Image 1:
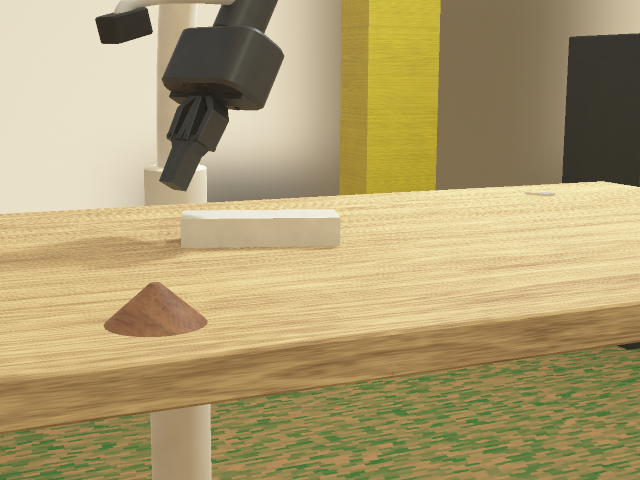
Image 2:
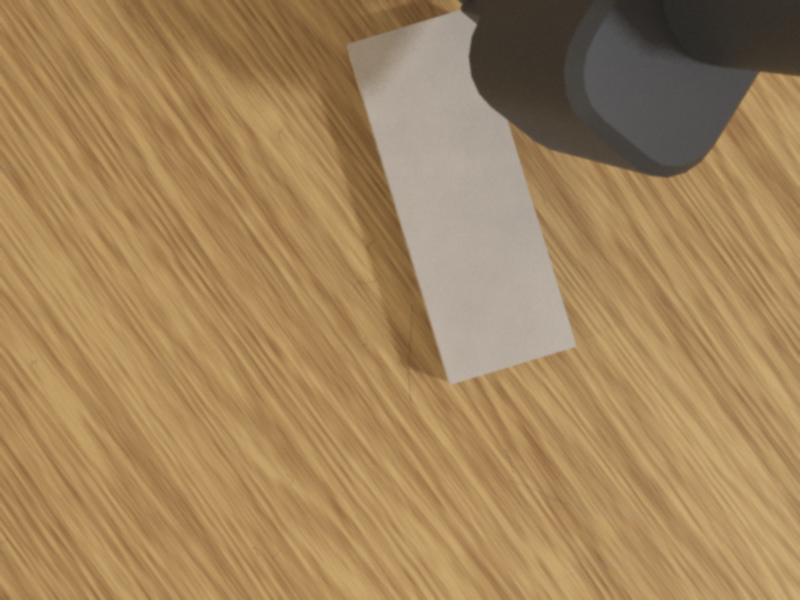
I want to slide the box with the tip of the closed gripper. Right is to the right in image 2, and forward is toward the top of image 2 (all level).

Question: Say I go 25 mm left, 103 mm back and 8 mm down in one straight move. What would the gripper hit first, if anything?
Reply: Nothing
